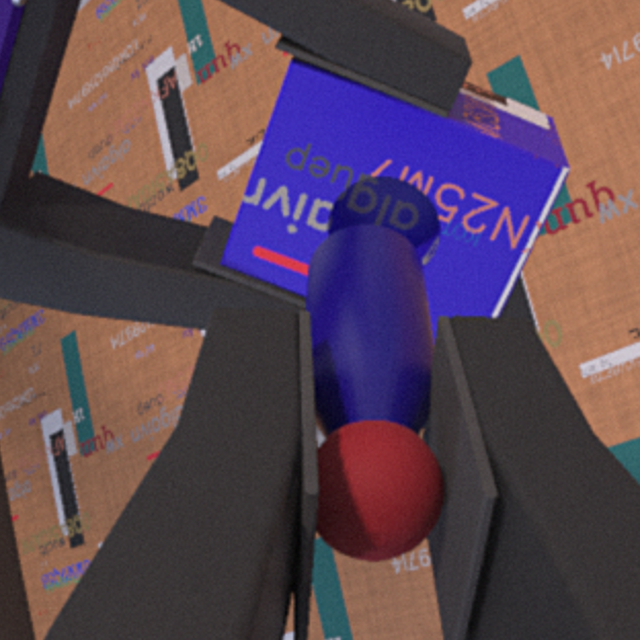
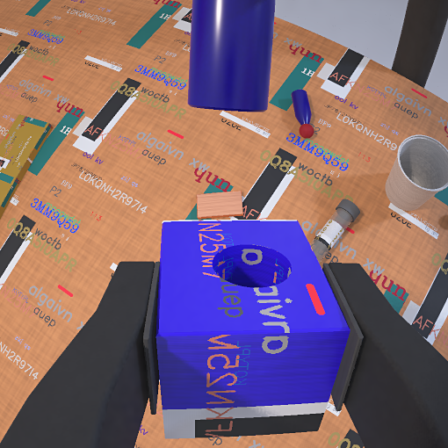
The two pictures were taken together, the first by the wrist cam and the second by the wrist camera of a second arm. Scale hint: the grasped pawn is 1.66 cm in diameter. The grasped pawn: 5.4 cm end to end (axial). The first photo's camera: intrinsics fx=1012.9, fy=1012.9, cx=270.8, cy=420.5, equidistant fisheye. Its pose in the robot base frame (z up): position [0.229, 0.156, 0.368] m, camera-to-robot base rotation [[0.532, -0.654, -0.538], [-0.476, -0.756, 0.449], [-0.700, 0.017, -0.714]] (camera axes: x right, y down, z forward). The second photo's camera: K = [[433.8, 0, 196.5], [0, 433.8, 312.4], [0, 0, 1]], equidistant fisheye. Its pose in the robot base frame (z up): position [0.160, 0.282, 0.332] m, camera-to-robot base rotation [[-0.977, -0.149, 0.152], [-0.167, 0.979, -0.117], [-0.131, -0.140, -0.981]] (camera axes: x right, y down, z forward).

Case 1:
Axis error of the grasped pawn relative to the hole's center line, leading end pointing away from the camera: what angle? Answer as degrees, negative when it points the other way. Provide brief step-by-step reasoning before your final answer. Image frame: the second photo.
If it were straight, the grasped pawn would be seen about 78° from end-on
It's seen about 86° from end-on
Its back end leans 86 - 78 = 8° further from the camera, so its leading end points nearer to the camera
Answer: -8

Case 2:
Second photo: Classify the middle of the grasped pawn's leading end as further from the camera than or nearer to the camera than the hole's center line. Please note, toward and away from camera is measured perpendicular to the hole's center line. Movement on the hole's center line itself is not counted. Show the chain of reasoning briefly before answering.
The second photo: leading end at (227, 108), hole at (252, 264)
The first photo: leading end at (365, 275), hole at (383, 230)
Let g be the gap along the axis, d the offset away from the second photo's camera, and s the offset to the right in the second photo
s ≈ -7.6 mm
In the second photo it looks 32.3 mm out along the axis: 0.85 g + 0.53 d + 0.02 s = 32.3
In the first photo it looks -1.3 mm across the axis (right is positive): 0.94 d - 0.33 s = -1.3
Solving: g = 40.7 mm, d = -4.1 mm
Answer: nearer

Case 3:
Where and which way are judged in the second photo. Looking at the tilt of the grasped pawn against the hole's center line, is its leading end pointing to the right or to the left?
left
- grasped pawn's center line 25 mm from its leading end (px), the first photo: (369, 374)
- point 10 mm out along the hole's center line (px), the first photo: (379, 250)
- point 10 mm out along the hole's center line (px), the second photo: (254, 230)
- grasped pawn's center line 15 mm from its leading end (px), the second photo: (231, 38)
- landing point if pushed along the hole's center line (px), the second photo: (221, 270)
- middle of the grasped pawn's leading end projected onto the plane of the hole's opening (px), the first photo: (385, 185)

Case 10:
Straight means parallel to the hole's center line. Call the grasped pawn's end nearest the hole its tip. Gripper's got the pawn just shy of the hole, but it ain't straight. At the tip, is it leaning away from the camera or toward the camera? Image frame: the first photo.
Toward

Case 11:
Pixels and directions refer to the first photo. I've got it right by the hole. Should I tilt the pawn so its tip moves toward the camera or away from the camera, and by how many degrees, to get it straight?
Tip away from the camera, 4°

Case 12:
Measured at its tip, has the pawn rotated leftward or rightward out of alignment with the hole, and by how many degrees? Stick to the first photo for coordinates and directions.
Leftward, 7°

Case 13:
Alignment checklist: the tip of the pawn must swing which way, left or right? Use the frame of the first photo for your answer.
right
